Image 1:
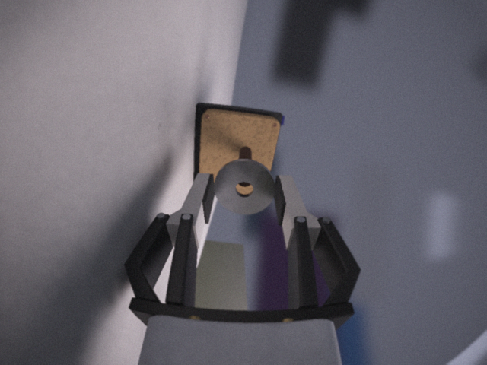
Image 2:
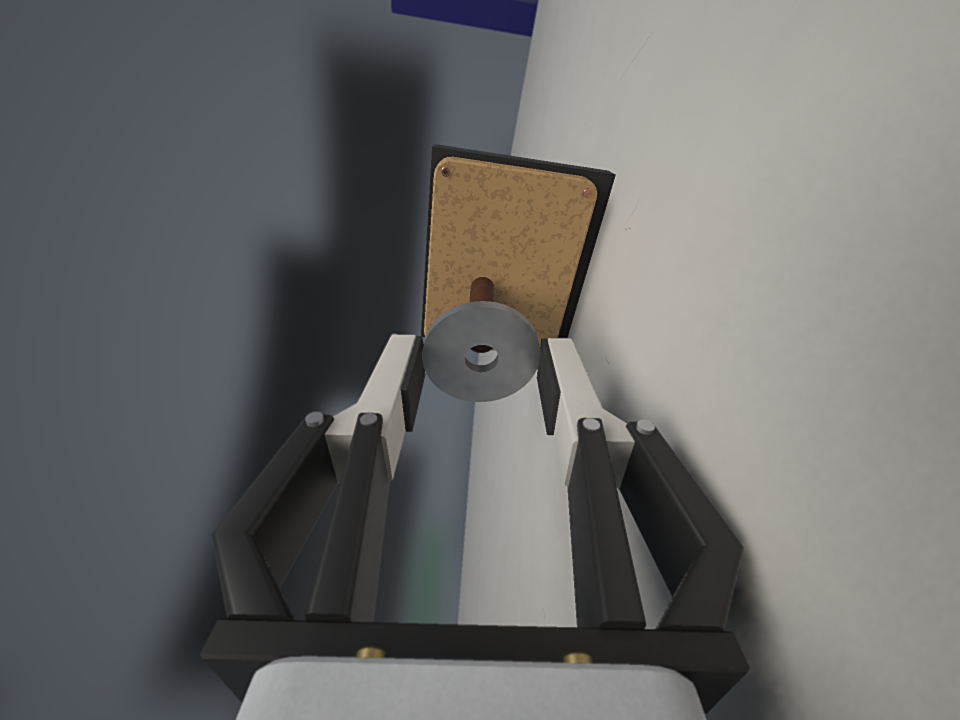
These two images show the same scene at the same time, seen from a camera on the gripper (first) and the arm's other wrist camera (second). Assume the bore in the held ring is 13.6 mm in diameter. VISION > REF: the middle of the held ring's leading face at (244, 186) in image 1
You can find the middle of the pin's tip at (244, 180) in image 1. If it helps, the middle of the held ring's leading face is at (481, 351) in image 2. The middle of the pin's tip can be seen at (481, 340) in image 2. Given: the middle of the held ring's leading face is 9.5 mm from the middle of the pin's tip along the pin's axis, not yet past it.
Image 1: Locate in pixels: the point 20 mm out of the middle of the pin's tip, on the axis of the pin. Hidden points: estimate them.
(244, 194)
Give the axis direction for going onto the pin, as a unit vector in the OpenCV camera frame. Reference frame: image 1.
[0.02, -0.55, 0.83]
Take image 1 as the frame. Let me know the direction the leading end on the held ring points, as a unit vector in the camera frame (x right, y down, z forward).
[0.07, -0.49, 0.87]
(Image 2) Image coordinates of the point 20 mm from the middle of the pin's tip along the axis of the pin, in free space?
(480, 366)
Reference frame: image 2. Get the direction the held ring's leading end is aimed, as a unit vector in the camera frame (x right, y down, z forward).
[-0.03, -0.60, 0.80]
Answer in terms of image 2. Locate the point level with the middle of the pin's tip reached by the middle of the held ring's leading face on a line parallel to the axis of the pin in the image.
(481, 340)
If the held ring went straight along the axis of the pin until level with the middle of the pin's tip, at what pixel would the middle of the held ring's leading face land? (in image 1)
(244, 180)
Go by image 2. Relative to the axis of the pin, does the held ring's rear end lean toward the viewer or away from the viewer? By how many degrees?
4 degrees away
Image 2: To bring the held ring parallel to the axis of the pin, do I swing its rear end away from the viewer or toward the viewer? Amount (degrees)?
4 degrees toward
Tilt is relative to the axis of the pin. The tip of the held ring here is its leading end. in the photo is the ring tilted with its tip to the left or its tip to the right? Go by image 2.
left
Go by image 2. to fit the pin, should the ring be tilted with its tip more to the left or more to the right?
right
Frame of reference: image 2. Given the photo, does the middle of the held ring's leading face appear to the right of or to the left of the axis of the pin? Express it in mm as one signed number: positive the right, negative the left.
0.0
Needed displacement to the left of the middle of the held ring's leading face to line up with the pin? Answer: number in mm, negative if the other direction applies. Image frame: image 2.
0.0
